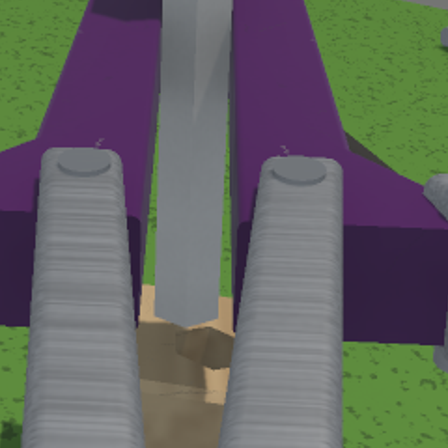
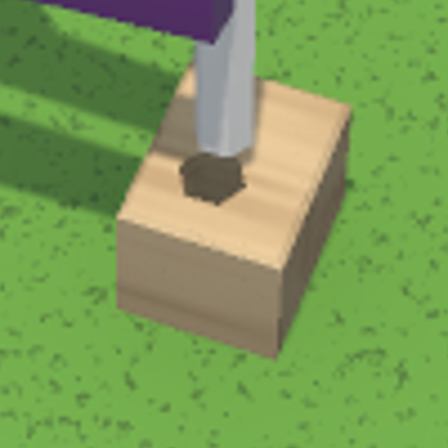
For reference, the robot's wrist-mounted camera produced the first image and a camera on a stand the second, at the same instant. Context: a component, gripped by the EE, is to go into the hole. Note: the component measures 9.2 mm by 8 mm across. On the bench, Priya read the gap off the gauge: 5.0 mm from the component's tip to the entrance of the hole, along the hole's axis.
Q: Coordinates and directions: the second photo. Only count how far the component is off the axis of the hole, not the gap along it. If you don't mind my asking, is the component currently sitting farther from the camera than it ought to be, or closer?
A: farther
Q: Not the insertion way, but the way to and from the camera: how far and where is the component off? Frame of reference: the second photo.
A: 4 mm too far from the camera
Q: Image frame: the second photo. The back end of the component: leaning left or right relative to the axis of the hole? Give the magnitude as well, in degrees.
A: 1 deg left
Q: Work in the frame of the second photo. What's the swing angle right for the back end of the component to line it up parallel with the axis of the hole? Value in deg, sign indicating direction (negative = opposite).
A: 1
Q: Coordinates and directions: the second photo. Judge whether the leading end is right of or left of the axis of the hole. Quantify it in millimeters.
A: 2 mm right
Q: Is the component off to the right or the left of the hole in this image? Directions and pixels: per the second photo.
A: The right
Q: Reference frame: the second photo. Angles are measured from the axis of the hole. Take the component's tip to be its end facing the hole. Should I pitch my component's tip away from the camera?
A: Yes.
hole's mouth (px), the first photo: [211, 347]
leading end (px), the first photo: [186, 307]
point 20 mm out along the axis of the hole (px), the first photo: [240, 205]
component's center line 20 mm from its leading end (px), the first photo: [191, 165]
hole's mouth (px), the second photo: [212, 176]
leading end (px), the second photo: [223, 136]
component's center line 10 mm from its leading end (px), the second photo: [224, 87]
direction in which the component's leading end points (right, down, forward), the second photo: [0.02, 0.77, 0.63]
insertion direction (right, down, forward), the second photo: [0.01, 0.66, 0.75]
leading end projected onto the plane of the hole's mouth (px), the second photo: [223, 156]
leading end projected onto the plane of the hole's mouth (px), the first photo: [179, 341]
